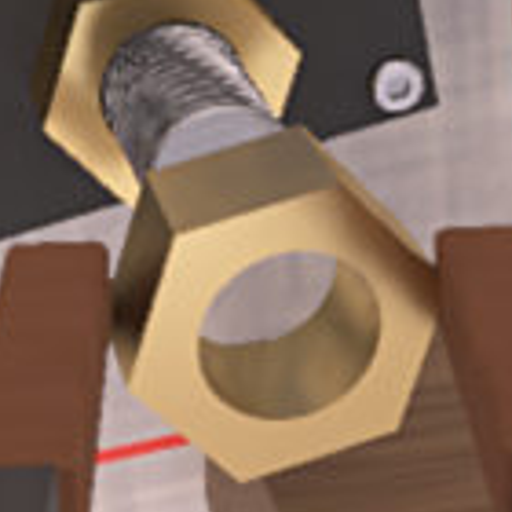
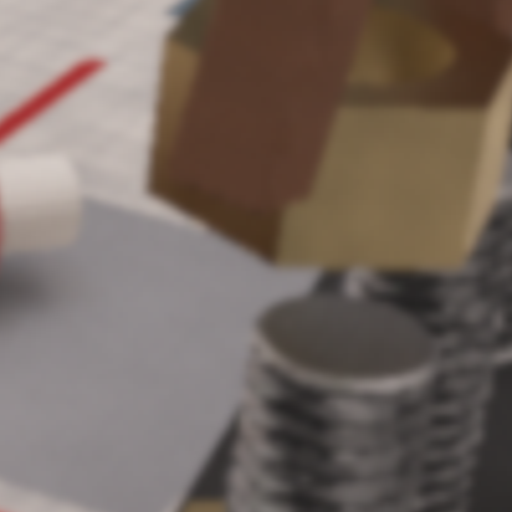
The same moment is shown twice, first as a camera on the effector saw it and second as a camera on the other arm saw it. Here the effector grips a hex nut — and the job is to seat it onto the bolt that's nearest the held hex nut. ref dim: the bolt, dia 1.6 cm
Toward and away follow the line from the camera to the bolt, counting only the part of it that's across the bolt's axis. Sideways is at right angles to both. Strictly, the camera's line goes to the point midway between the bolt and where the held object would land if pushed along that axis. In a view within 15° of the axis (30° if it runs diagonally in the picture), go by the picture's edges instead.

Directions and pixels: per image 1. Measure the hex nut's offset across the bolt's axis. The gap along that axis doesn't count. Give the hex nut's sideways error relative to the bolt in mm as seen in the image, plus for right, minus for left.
-2 mm

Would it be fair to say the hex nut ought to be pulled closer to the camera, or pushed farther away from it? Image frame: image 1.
pulled

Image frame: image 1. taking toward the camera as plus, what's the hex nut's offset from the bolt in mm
-4 mm

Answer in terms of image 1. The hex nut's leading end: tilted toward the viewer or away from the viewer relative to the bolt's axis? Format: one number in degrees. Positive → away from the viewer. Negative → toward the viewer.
0

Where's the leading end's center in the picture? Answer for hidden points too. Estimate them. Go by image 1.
(251, 266)

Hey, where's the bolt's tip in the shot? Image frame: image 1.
(224, 179)

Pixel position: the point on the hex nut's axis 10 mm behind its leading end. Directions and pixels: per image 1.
(279, 317)

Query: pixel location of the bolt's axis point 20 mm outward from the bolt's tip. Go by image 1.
(277, 270)

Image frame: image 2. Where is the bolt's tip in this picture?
(346, 336)

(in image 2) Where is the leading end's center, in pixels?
(323, 196)

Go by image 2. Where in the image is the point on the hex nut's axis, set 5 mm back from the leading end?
(331, 139)

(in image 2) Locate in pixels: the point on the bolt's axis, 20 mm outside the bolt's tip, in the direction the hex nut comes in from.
(383, 112)

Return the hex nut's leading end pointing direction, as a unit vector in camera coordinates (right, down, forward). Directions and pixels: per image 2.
[-0.11, 0.89, 0.43]

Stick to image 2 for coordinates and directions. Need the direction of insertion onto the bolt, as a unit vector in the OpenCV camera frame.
[-0.11, 0.89, 0.43]

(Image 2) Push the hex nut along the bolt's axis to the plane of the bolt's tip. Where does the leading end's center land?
(304, 319)

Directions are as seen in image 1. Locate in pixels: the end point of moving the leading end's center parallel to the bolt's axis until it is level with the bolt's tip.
(223, 215)

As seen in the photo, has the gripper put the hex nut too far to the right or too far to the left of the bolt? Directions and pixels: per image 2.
It has put it too far to the left.
